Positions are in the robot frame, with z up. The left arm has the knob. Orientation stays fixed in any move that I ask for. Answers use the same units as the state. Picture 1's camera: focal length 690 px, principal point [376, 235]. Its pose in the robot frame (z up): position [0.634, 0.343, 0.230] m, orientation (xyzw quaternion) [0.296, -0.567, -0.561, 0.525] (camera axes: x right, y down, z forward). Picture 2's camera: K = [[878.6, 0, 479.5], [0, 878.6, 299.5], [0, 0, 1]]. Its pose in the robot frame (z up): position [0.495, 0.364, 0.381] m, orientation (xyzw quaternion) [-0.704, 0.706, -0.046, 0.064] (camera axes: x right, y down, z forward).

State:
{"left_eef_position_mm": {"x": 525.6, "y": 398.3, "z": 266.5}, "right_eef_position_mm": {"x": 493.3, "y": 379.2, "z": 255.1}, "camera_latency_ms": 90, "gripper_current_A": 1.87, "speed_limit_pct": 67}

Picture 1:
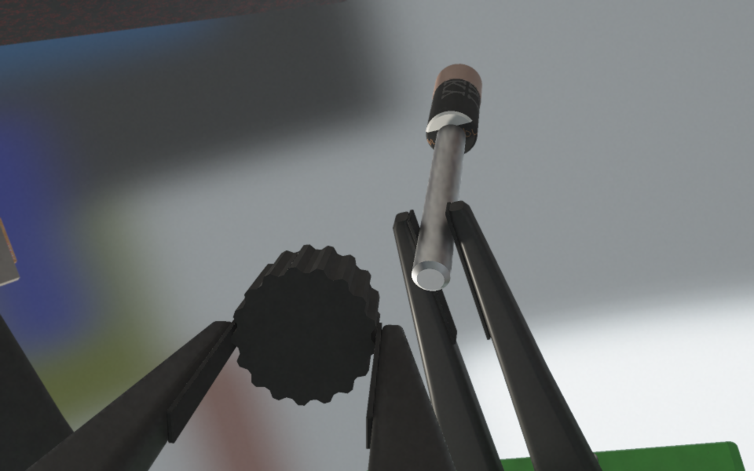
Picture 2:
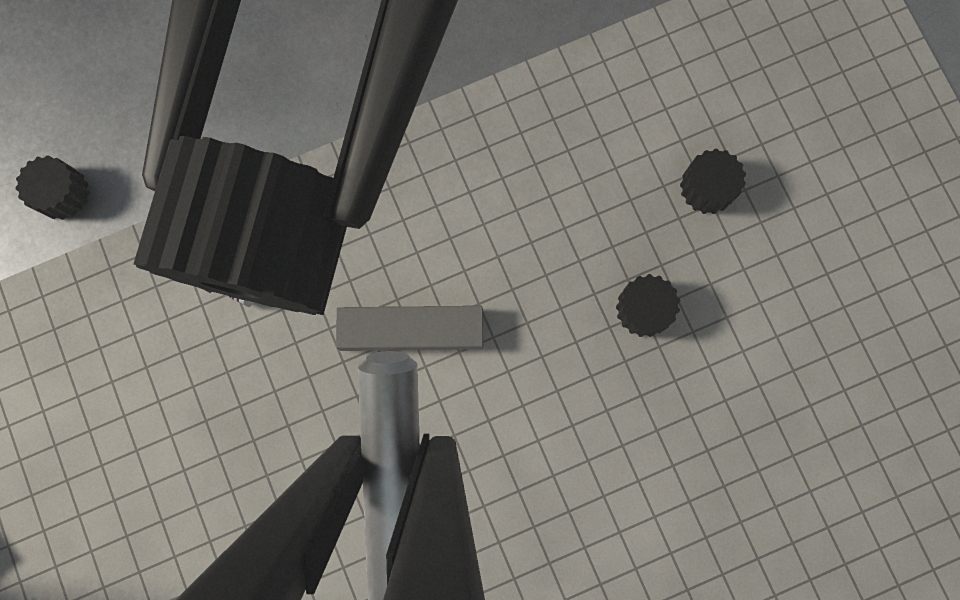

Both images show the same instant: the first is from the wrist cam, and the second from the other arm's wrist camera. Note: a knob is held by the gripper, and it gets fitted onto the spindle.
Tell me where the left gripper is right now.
{"x": 525.6, "y": 398.3, "z": 266.5}
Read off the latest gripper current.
1.87 A
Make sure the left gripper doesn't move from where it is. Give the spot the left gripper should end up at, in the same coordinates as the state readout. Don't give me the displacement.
{"x": 525.6, "y": 398.3, "z": 266.5}
